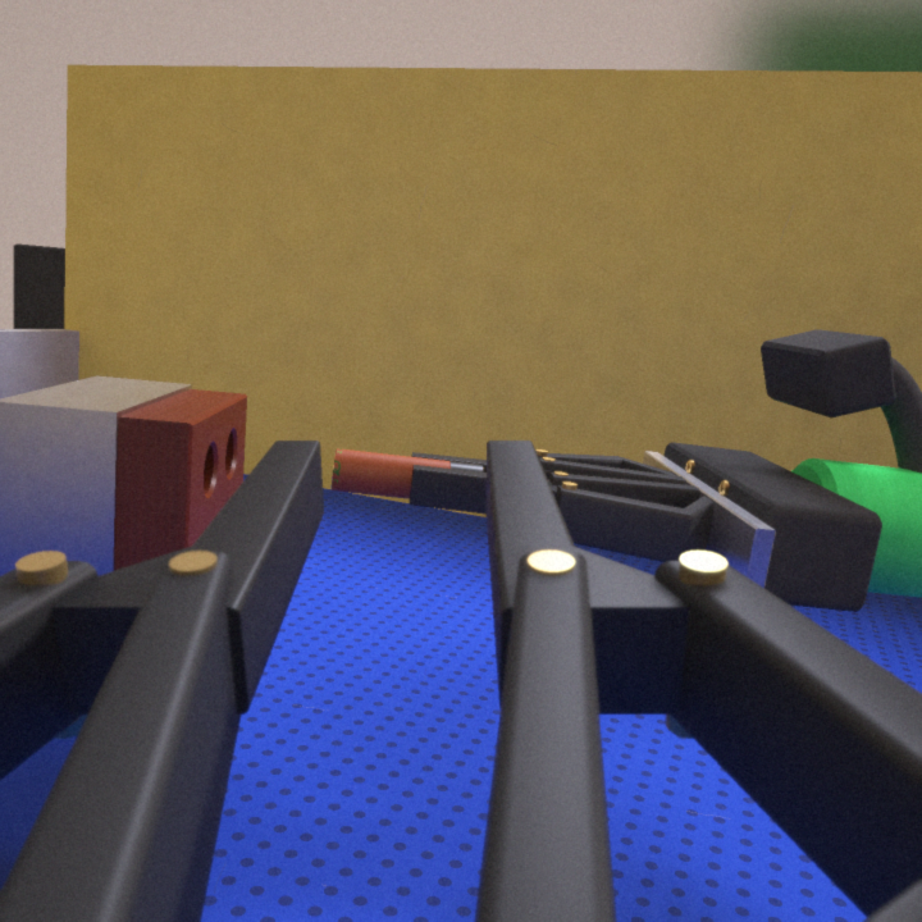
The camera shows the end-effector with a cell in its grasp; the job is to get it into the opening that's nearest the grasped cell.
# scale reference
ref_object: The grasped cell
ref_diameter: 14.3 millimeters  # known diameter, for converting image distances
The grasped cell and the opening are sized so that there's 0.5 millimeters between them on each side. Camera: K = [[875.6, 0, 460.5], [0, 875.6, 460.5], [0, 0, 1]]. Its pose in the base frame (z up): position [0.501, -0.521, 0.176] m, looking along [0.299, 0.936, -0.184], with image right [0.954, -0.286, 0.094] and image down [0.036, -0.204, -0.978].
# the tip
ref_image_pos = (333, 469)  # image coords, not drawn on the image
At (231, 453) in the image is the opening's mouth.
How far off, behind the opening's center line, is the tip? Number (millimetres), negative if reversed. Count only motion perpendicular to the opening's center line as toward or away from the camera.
0.4
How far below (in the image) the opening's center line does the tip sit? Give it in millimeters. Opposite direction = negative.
2.3
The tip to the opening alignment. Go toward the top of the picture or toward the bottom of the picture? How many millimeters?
Up, 2.3 mm
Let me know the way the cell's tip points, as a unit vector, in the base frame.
[-0.98, 0.22, 0.03]
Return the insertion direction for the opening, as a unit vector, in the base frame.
[-0.96, 0.26, 0.00]
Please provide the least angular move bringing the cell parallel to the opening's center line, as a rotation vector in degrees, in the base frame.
[-1, -2, -3]
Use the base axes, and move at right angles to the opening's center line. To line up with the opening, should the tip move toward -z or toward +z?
+z
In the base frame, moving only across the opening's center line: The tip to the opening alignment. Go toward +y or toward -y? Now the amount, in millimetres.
0.0 mm
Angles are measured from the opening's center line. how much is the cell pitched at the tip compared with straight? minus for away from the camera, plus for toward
+3°
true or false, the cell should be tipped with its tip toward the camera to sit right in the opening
false
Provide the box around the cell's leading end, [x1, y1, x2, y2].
[331, 448, 336, 490]
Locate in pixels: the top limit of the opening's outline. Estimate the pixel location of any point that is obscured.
(233, 431)
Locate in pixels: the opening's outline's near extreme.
(226, 453)
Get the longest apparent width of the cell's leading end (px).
42 px
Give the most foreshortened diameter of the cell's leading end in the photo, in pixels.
2 px
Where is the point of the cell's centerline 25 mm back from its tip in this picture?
(407, 477)
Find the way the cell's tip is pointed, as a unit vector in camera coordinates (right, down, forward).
[-0.99, -0.11, -0.09]
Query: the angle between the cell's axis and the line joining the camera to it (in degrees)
87 deg
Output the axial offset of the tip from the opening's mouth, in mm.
34.1 mm
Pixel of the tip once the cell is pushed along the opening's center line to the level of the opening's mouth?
(231, 460)
